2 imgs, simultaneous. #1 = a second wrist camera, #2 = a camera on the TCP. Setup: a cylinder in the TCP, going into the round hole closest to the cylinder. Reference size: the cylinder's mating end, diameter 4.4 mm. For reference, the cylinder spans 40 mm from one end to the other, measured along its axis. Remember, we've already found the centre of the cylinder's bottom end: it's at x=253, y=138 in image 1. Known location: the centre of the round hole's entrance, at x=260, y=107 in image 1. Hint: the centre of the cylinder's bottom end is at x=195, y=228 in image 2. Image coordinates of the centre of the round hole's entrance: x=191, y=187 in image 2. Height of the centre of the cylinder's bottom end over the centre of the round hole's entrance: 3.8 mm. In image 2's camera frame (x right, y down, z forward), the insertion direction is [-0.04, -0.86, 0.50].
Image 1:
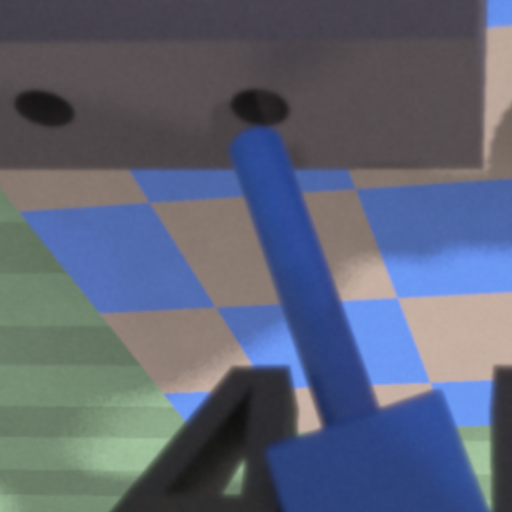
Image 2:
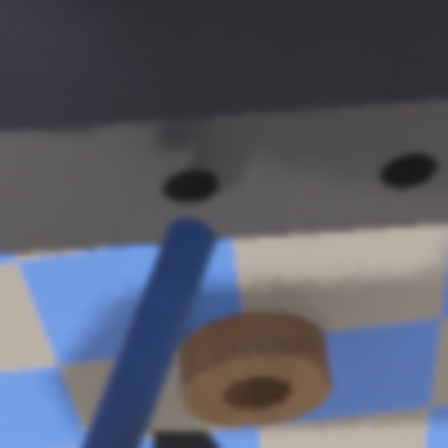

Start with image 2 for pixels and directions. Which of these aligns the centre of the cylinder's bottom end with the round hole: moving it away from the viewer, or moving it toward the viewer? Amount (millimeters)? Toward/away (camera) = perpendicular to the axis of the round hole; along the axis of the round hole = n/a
Toward, 0.7 mm
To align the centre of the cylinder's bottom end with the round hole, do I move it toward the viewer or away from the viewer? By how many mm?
Toward, 0.7 mm
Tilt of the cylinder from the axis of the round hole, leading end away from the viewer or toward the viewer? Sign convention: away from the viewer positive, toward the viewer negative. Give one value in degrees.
+4
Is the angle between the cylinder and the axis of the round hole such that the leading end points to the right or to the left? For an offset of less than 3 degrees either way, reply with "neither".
Right
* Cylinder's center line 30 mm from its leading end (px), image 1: x=367, y=463
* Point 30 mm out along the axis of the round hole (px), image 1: x=214, y=438
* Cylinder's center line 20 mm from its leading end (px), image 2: x=118, y=427
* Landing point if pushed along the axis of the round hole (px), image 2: x=191, y=192
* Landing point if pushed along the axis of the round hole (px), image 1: x=258, y=102
